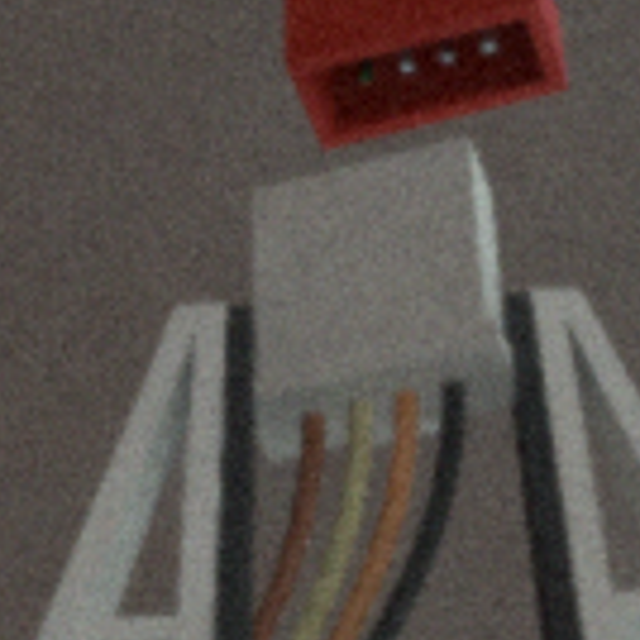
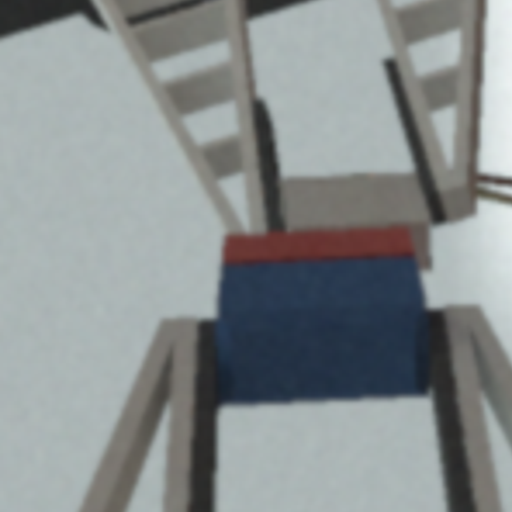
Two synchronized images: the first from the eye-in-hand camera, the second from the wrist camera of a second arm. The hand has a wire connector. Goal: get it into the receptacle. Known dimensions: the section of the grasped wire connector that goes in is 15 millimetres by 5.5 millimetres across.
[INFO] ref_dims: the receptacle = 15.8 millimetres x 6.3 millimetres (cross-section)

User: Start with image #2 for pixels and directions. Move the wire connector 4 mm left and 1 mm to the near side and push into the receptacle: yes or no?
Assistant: Yes. It's already straight, so go ahead.
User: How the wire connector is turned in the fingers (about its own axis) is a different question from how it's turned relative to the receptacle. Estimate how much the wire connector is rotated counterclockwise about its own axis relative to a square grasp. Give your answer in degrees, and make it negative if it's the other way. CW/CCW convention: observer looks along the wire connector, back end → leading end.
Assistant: 16
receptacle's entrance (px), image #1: (428, 77)
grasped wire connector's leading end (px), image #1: (372, 187)
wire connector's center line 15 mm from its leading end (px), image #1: (380, 354)
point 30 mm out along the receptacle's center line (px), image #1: (453, 406)
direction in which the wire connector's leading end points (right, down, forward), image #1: [-0.08, -0.64, 0.77]
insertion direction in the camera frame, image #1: [-0.08, -0.64, 0.77]
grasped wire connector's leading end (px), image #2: (359, 249)
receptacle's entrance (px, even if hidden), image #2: (317, 272)
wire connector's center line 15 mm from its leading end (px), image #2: (353, 209)
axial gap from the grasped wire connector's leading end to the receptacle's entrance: 9 mm
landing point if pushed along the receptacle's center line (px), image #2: (364, 276)
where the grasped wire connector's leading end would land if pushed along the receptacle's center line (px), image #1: (368, 98)
